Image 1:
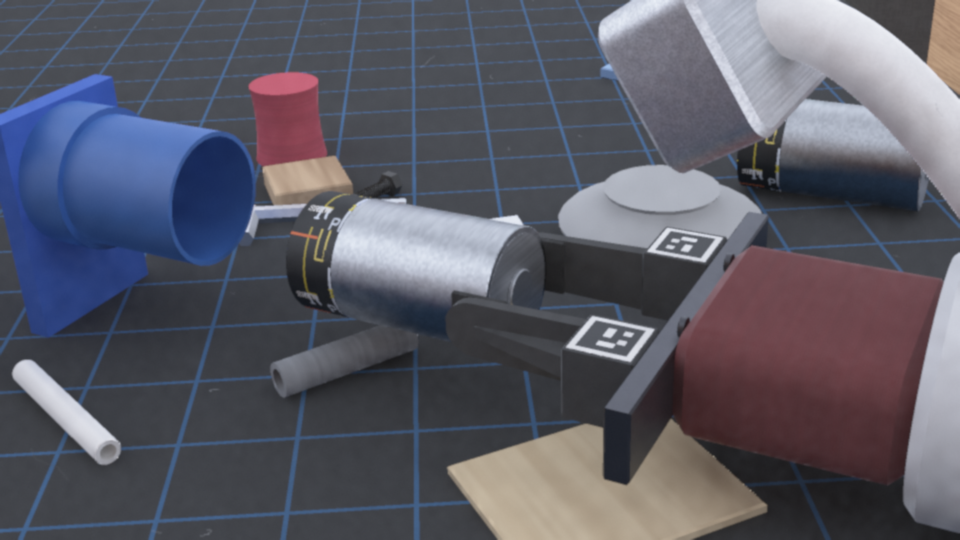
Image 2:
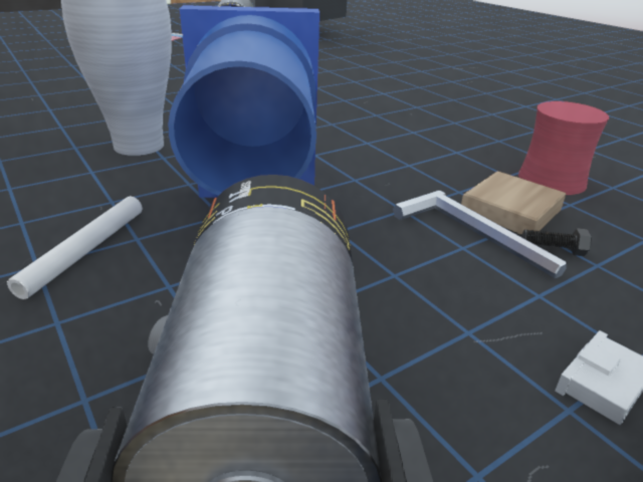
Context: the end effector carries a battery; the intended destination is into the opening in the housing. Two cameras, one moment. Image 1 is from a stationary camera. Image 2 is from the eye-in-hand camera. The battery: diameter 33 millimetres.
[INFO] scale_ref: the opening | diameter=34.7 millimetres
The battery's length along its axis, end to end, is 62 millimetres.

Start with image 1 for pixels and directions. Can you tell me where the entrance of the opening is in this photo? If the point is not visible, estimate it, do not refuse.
(214, 199)
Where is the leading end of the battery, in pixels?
(322, 250)
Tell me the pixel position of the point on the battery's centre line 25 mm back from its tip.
(398, 265)
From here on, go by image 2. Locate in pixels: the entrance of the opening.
(243, 136)
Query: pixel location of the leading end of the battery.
(275, 241)
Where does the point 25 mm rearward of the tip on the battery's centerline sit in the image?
(267, 312)
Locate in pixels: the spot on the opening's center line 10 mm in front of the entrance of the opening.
(240, 151)
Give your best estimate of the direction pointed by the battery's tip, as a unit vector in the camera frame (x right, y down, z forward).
[-0.02, -0.51, 0.86]
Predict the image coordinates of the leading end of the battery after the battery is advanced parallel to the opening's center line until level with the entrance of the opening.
(276, 185)
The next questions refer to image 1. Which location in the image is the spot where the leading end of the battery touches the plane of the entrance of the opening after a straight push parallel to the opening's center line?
(238, 232)
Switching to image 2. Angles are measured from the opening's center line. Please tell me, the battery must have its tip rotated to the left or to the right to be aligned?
To the left.
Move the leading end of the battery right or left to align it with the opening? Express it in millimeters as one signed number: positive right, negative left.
-9.6
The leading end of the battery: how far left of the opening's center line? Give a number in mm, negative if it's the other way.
-9.6
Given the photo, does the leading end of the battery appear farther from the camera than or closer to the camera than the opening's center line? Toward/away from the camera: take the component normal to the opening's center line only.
Farther
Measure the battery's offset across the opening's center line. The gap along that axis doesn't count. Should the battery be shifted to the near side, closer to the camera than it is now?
Yes
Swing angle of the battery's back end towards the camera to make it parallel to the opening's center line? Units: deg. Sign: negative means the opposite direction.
-1.2
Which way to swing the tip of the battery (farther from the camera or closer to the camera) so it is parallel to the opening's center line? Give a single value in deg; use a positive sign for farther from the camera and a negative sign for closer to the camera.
-1.2
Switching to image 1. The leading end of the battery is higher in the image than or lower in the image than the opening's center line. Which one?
Lower
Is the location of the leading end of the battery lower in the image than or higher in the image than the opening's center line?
Lower
